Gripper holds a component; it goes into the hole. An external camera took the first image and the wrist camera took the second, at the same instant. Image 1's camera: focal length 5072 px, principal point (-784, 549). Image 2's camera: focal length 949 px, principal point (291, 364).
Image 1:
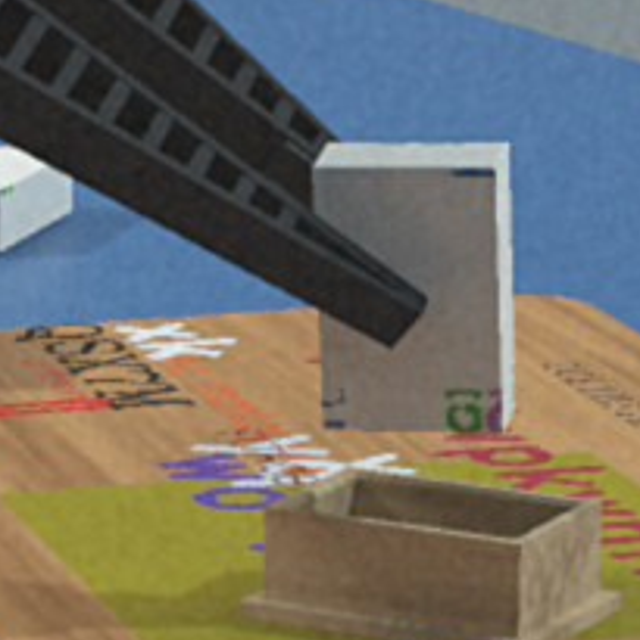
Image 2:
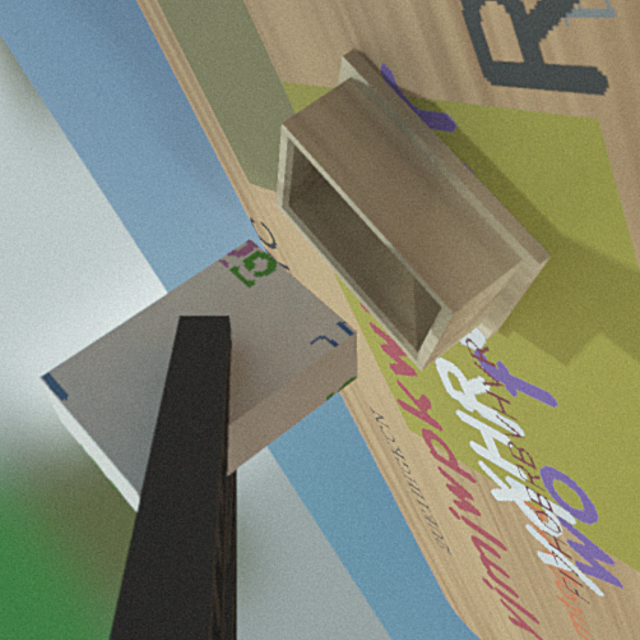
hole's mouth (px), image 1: (432, 503)
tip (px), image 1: (419, 418)
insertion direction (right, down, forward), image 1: [0.05, 0.96, 0.27]
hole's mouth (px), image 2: (355, 253)
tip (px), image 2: (303, 307)
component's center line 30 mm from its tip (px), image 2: (109, 444)
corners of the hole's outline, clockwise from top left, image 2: (290, 142), (439, 307), (414, 355), (284, 208)
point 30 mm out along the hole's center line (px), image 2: (169, 389)
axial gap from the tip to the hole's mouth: 10.1 mm
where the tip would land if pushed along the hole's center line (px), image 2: (363, 263)
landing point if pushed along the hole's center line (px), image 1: (417, 502)
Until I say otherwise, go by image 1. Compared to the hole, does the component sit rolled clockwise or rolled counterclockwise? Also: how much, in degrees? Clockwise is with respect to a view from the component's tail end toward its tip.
counterclockwise, 17°
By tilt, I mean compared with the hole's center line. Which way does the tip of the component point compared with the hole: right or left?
Right
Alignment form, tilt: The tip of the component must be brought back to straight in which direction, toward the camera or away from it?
The tip must be brought back 5° toward the camera.
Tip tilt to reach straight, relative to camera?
5° toward the camera.
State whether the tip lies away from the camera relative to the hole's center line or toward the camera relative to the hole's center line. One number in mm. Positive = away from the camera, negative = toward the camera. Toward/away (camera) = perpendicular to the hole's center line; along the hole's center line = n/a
0.7
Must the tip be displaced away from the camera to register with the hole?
no
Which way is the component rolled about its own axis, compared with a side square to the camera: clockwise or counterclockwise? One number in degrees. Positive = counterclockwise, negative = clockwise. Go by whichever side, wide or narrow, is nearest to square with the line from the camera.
-10
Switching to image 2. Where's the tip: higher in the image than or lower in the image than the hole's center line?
lower
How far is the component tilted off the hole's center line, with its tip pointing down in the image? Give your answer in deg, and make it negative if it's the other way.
1
